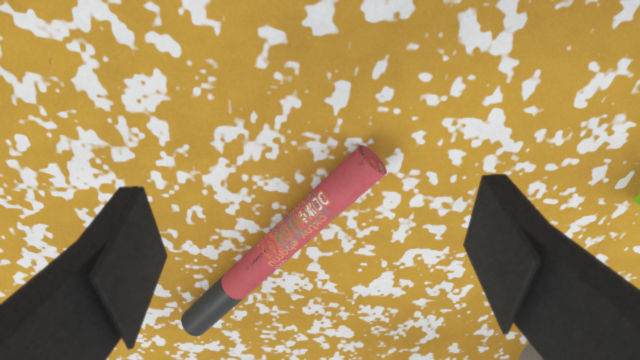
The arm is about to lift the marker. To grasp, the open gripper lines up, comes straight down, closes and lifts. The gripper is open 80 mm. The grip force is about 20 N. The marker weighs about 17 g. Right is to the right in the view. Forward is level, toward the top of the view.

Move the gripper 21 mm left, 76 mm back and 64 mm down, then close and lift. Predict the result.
It's held firmly, and lifts cleanly.

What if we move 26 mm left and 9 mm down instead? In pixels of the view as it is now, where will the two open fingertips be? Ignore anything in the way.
[70, 201] and [365, 191]

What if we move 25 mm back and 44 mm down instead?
[207, 192] and [418, 185]

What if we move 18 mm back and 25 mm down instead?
[192, 212] and [433, 203]
